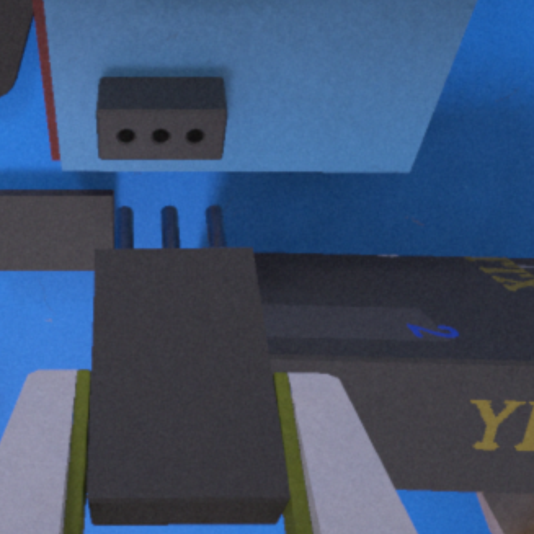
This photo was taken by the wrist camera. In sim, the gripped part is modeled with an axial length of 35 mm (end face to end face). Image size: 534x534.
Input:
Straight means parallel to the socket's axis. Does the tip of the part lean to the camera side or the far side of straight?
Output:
It leans to the camera side, by 4°.

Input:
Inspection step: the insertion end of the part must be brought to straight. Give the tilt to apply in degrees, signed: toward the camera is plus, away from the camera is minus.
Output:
-4°

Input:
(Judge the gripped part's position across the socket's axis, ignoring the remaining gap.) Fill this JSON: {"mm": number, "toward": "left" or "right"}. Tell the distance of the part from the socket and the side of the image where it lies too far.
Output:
{"mm": 0.9, "toward": "right"}

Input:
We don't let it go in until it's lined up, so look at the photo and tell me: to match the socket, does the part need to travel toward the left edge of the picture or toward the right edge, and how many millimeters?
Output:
Toward the left edge, 0.9 mm

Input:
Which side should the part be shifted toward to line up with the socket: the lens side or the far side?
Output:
the far side

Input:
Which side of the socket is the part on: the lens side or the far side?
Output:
the lens side

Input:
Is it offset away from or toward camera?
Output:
Toward
